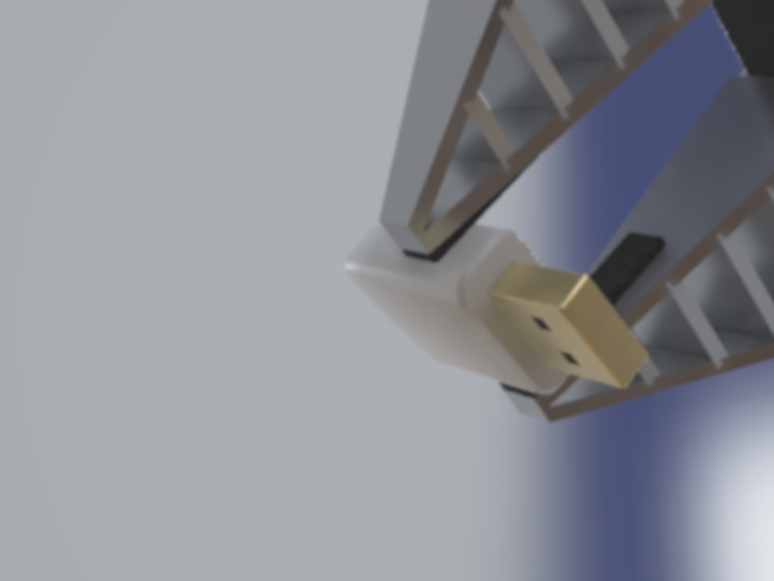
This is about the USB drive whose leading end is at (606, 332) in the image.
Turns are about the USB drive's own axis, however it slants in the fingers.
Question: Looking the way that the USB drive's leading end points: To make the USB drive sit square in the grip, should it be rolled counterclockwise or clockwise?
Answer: counterclockwise

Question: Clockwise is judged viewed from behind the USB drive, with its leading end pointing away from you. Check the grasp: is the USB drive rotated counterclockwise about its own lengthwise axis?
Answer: no

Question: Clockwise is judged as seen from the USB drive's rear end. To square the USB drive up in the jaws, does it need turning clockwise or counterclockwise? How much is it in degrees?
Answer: counterclockwise, 5°
